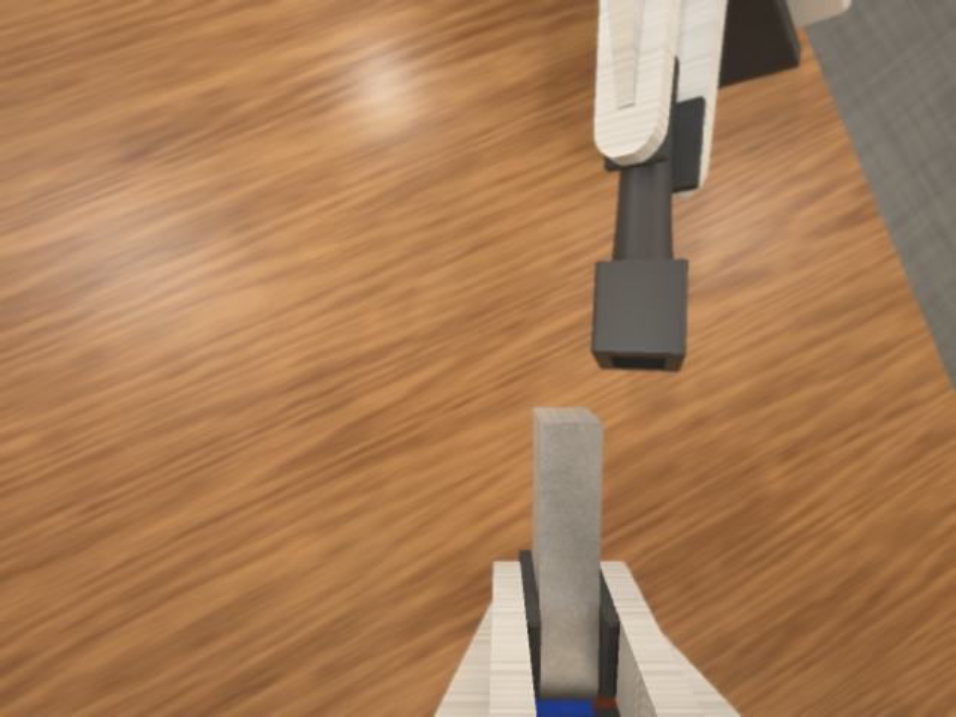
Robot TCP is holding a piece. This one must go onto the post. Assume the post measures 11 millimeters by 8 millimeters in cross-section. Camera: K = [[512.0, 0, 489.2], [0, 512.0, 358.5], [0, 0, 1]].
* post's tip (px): (565, 414)
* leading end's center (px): (638, 363)
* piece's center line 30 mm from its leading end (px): (644, 201)
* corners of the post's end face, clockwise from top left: (533, 407), (586, 407), (602, 422), (540, 422)
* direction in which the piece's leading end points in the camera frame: [-0.08, 0.98, -0.16]
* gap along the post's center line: 6 mm
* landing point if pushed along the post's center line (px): (637, 395)
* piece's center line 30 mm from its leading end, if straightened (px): (642, 186)
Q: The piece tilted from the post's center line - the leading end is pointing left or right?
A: left
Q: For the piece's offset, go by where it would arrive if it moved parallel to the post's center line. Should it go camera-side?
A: Yes.
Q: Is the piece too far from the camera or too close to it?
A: Too far from the camera, by 20 mm.
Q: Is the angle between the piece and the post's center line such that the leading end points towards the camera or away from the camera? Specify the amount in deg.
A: towards, 14.5 degrees
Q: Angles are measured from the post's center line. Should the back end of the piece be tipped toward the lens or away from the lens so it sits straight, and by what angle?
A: Toward the lens, 14.5°
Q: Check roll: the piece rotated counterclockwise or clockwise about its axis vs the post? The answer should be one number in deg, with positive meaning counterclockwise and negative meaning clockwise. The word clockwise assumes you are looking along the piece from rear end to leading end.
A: -17.6
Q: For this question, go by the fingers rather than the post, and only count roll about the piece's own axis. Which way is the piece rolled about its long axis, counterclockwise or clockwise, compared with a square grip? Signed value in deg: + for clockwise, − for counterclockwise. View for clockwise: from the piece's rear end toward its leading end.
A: -22.4
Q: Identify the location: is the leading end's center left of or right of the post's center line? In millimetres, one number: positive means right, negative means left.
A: +11
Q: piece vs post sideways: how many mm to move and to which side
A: 11 mm, left
